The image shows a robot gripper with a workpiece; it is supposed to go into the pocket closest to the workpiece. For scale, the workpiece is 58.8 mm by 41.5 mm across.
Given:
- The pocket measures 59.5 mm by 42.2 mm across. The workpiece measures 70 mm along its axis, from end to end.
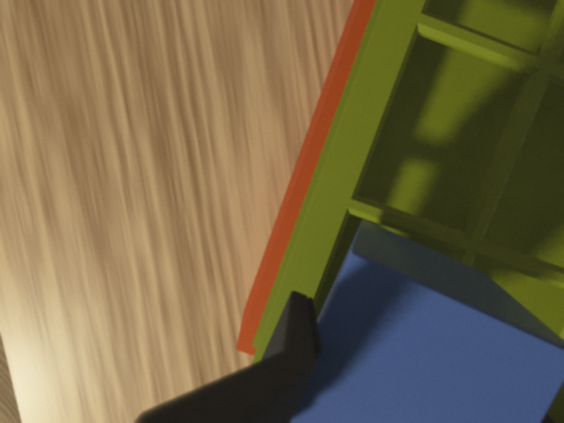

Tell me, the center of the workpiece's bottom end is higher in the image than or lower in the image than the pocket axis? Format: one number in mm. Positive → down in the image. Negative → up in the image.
0
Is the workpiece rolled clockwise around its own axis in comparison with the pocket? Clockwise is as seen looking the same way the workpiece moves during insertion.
Yes
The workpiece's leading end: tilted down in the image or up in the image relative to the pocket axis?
Down
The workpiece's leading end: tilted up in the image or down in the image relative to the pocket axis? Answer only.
Down
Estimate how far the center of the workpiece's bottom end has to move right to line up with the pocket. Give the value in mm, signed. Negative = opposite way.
0
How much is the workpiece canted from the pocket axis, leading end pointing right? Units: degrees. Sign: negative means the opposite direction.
+12.8
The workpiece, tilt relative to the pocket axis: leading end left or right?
Right
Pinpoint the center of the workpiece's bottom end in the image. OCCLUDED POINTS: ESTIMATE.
(384, 322)
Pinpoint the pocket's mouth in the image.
(375, 308)
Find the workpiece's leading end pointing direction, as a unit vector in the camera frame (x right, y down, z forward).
[0.21, -0.07, 0.98]
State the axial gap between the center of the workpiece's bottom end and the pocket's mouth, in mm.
13
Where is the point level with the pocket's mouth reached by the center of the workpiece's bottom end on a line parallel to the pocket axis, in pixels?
(375, 308)
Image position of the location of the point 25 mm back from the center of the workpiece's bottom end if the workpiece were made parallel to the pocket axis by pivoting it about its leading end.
(405, 357)
